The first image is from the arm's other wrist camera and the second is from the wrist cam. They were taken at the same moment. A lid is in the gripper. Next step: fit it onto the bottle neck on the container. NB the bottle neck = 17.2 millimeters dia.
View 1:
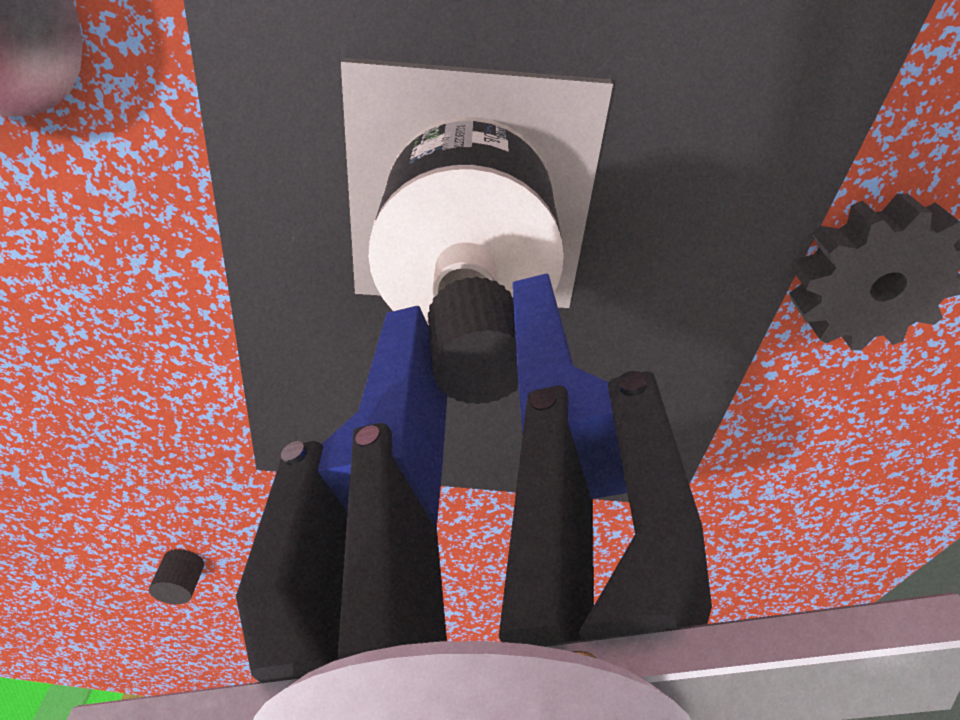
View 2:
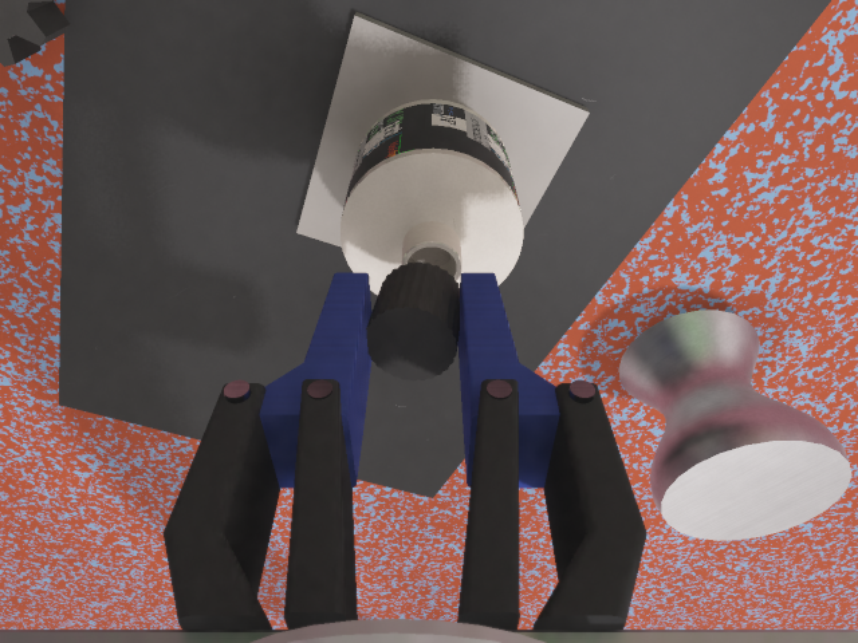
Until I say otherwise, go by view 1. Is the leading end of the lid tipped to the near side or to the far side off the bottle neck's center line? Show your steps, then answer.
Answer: Leading end at (472, 314)
20 mm back along its center line: (482, 368)
If it were straight, that would be at (470, 365)
The difference has a component of 2.6 px to the far side
At about 3.45 px/mm, that's 2.6 / 3.45 = 0.8 mm
Its back end leans asin(0.8 / 20) = 2° that way, so its leading end points to the near side
So: Near side
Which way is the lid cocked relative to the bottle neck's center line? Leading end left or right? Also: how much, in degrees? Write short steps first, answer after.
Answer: Leading end at (472, 314)
20 mm back along its center line: (482, 368)
If it were straight, that would be at (470, 365)
The difference has a component of 12.0 px right
At about 4.47 px/mm, that's 12.0 / 4.47 = 2.7 mm
Its back end leans asin(2.7 / 20) = 8° that way, so its leading end points left
So: 8 degrees left
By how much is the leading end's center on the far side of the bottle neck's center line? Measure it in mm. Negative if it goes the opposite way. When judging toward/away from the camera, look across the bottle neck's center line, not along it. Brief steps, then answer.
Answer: View 1: leading end at (472, 314), bottle neck at (464, 291)
View 2: leading end at (421, 298), bottle neck at (431, 268)
Let g be the gap along the axis, d the offset away from view 1's camera, and s the offset to the right in view 1
s ≈ 2.2 mm
In view 1 it looks 5.5 mm out along the axis: 0.54 g + 0.84 d - 0.01 s = 5.5
In view 2 it looks 8.0 mm out along the axis: 0.58 g - 0.77 d - 0.27 s = 8.0
Solving: g = 12.7 mm, d = -1.6 mm
So: -1.6
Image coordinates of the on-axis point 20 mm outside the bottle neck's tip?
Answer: (462, 336)
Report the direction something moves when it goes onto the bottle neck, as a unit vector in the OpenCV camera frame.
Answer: [0.01, -0.63, 0.78]
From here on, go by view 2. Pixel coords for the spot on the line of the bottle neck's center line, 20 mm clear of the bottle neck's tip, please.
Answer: (431, 313)
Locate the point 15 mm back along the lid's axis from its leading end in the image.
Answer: (413, 332)
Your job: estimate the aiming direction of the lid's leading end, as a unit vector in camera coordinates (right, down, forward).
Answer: [0.12, -0.58, 0.80]
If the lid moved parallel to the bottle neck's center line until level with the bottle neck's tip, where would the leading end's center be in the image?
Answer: (422, 270)
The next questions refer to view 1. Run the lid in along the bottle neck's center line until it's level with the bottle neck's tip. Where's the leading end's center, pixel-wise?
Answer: (473, 286)
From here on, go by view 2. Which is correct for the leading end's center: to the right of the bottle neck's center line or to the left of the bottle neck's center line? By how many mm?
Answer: 2.6 mm left
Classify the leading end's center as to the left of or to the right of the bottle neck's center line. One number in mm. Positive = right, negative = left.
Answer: -2.6
